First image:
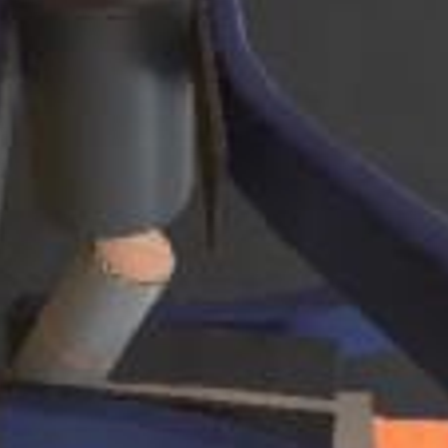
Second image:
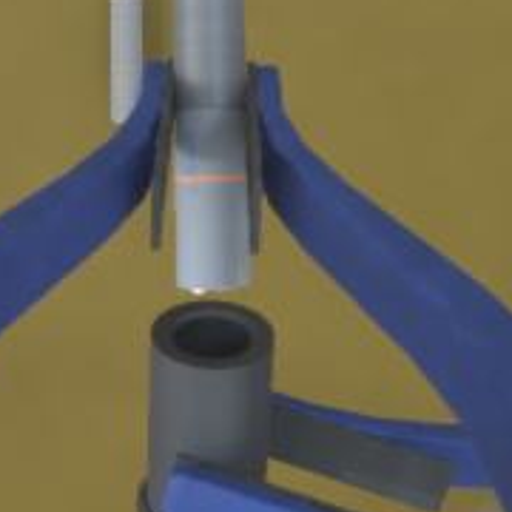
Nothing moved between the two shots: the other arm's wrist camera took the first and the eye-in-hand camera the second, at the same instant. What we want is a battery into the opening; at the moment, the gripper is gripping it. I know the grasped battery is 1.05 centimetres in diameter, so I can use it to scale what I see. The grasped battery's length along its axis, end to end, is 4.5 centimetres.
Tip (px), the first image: [133, 247]
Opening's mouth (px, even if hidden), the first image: [109, 184]
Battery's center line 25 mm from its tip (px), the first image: [55, 373]
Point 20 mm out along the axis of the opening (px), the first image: [112, 317]
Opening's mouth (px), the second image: [212, 333]
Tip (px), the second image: [213, 287]
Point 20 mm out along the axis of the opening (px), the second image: [217, 210]
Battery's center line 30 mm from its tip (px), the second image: [209, 77]
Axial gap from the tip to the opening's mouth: 9 mm
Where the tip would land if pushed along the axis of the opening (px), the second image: [211, 343]
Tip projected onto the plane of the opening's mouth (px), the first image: [132, 185]
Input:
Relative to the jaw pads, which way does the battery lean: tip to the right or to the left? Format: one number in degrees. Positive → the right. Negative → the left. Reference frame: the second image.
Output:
3
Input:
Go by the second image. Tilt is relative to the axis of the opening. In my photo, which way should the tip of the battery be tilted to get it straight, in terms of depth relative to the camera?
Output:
Away from the camera
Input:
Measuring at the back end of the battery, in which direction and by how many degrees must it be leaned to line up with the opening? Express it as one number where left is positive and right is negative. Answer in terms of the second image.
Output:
-3°
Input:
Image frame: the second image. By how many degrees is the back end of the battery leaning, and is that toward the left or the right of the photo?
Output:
3°, toward the left.
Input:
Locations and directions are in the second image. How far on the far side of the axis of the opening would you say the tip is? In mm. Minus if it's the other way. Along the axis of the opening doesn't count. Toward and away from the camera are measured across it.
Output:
-3
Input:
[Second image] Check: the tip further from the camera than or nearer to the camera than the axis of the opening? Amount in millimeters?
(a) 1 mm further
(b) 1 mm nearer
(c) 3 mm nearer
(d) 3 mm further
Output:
c
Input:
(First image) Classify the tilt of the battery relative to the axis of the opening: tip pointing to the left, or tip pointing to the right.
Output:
Right
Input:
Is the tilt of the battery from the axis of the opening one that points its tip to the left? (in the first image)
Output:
No
